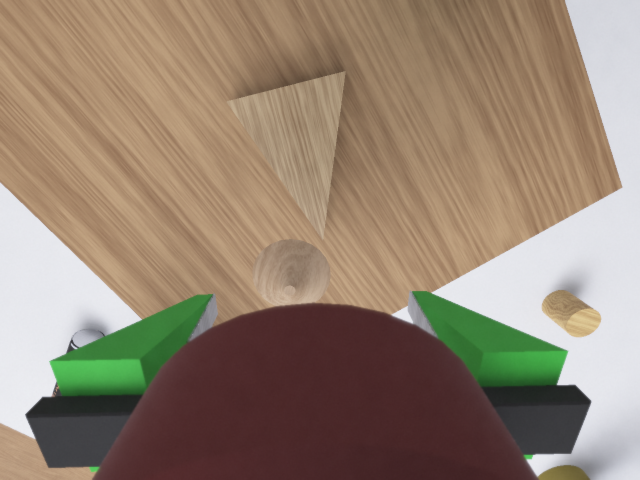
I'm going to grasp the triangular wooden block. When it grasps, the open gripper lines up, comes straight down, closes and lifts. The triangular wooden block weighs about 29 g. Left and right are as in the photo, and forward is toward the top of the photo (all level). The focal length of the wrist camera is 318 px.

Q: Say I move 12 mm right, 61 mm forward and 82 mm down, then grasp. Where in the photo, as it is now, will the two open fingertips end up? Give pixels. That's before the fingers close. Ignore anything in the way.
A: [263, 138] and [398, 138]

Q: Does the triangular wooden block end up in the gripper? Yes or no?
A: No
